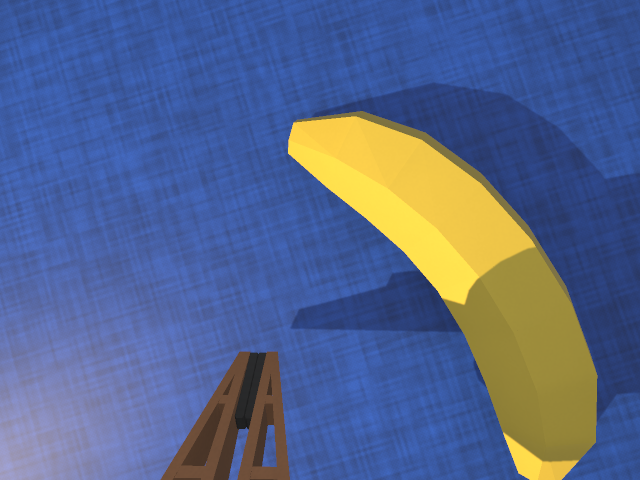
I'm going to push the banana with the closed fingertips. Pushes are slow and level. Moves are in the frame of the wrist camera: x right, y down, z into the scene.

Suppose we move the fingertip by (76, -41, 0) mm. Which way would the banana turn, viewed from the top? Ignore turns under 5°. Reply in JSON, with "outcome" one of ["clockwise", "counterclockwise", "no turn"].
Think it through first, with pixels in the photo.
The push goes from (259, 357) to (499, 229).
In the photo, it goes mostly right.
The center of mass is at (466, 268).
The push's line passes above the center of mass.
Pushing right, above the center of mass, turns it clockwise.
Answer: {"outcome": "clockwise"}

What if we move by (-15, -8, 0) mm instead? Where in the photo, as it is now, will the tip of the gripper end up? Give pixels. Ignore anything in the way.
(211, 331)

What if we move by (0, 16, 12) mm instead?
(264, 392)
